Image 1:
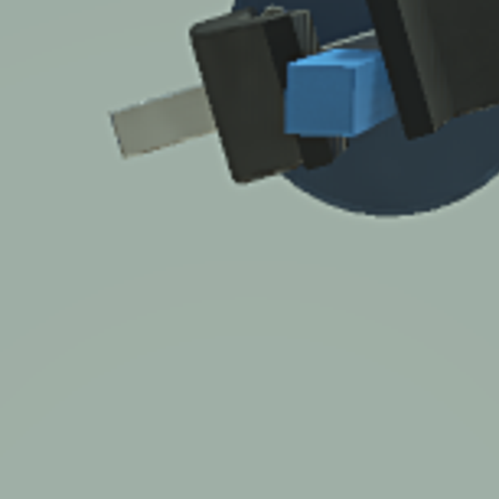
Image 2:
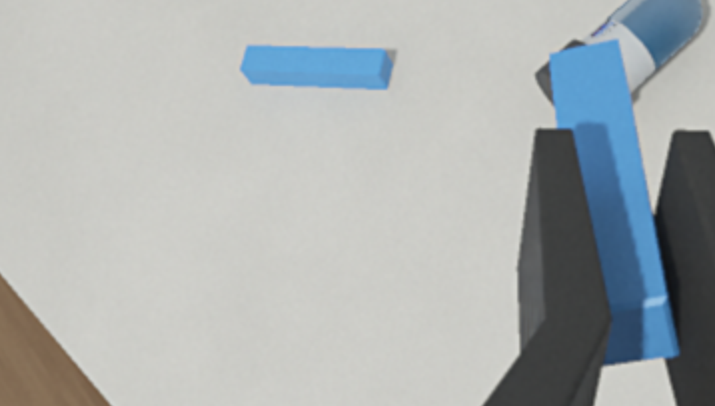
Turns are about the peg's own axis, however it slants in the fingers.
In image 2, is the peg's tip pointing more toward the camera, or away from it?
Away
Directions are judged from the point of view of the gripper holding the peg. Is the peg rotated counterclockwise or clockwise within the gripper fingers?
Counterclockwise
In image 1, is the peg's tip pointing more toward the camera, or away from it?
Toward
